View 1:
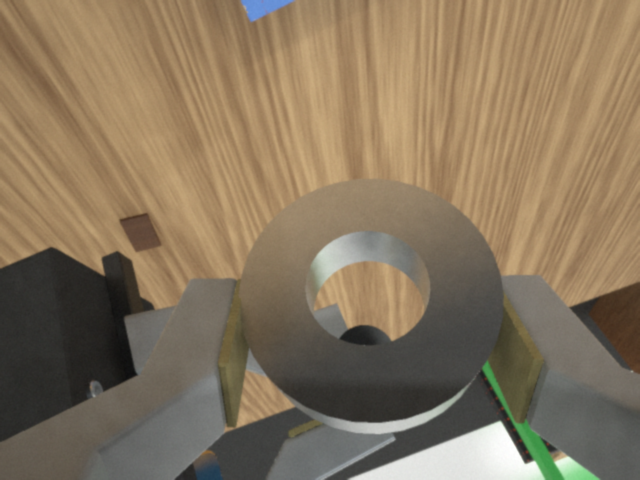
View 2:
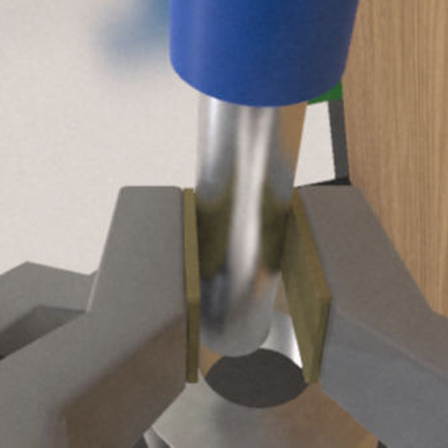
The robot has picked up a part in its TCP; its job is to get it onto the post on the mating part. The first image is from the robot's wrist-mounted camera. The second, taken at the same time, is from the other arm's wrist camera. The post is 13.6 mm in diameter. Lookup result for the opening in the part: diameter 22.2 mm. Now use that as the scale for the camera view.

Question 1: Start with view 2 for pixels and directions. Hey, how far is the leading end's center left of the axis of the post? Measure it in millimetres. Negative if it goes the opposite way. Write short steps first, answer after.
Leading end at [256, 353], post at [230, 320]
Gap along the axis ≈ 13.1 mm
Pushed straight on, it lands at [262, 310]
Its miss has a component of 30.5 px right
Scale that way ≈ 5.87 px/mm
Offset = 30.5 / 5.87 = 5.2 mm
Final answer: -5.2

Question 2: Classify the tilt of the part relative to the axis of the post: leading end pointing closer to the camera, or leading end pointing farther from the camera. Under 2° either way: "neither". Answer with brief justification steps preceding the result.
Leading end at [256, 353]
10 mm back along its center line: [256, 386]
If it were straight, that would be at [251, 382]
The difference has a component of 2.9 px closer to the camera
At about 4.7 px/mm, that's 2.9 / 4.7 = 0.6 mm
Its back end leans asin(0.6 / 10) = 3° that way, so its leading end points farther from the camera
Final answer: farther

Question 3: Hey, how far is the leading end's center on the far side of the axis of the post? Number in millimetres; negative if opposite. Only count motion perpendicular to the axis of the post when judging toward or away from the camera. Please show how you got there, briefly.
View 2: leading end at [256, 353], post at [230, 320]
View 1: leading end at [368, 310], post at [365, 354]
Let g be the gap along the axis, d the offset away from view 2's camera, and s the offset to the right in view 2
s ≈ 5.2 mm
In view 2 it looks 5.2 mm out along the axis: 0.58 g - 0.81 d + 0.03 s = 5.2
In view 1 it looks 8.4 mm out along the axis: 0.24 g + 0.8 d + 0.56 s = 8.4
Solving: g = 12.9 mm, d = 3.0 mm
Final answer: 3.0

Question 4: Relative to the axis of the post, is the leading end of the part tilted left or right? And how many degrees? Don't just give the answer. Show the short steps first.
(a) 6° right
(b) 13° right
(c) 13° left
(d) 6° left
Leading end at [256, 353]
10 mm back along its center line: [256, 386]
If it were straight, that would be at [251, 382]
The difference has a component of 5.3 px right
At about 5.19 px/mm, that's 5.3 / 5.19 = 1.0 mm
Its back end leans asin(1.0 / 10) = 6° that way, so its leading end points left
Final answer: d
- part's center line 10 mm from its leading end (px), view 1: [367, 290]
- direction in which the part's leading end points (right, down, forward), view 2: [-0.09, -0.83, -0.55]
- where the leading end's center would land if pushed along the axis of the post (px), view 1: [363, 328]

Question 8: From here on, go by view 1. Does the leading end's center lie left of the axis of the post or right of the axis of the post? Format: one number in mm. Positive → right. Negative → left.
-2.3

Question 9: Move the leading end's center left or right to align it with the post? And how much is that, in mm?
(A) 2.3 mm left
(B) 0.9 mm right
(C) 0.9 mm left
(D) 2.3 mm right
D
